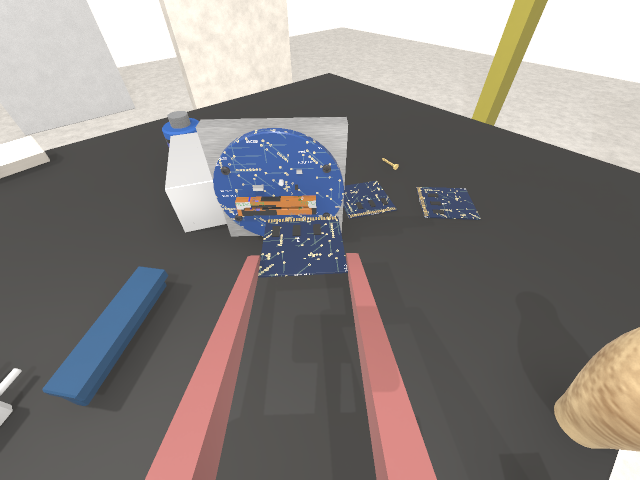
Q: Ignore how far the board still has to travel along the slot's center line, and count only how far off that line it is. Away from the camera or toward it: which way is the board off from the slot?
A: toward
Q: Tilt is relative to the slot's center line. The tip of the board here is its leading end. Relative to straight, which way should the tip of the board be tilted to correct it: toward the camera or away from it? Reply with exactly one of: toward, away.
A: toward
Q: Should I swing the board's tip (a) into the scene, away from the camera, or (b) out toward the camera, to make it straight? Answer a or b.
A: b
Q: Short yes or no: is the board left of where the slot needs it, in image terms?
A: No
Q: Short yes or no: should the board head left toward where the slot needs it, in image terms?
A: Yes
